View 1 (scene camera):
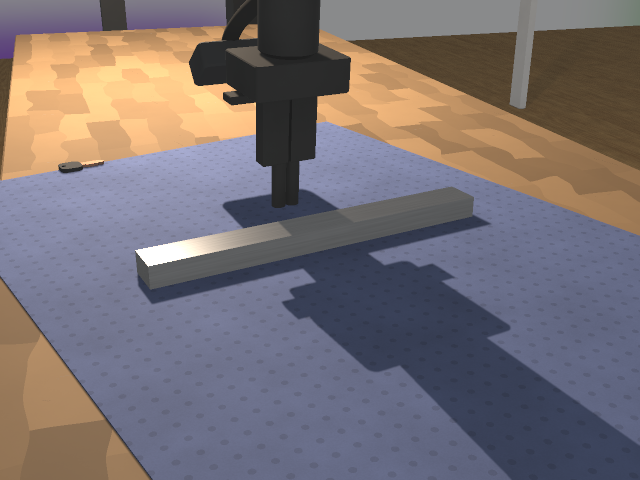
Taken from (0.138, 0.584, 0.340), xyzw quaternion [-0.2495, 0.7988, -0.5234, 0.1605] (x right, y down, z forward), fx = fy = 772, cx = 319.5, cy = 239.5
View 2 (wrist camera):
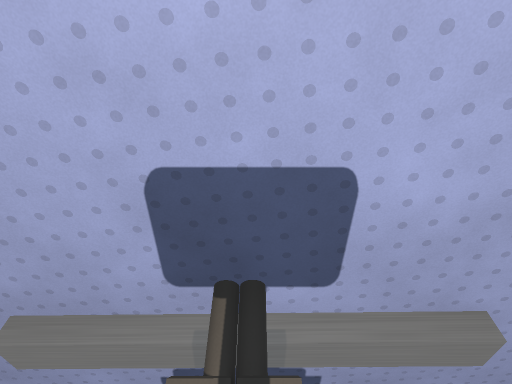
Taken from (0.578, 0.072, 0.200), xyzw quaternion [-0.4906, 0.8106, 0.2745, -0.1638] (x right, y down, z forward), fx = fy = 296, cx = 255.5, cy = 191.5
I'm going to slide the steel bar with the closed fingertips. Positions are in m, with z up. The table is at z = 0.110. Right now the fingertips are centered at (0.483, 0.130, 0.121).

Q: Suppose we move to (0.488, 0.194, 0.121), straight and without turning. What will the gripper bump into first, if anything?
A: Nothing

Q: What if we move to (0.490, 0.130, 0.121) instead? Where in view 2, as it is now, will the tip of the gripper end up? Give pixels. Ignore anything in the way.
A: (231, 277)

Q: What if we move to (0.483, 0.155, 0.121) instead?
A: (193, 300)

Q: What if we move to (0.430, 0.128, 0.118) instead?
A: (291, 332)

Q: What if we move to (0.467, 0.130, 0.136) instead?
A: (256, 334)

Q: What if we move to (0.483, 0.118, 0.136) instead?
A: (266, 308)
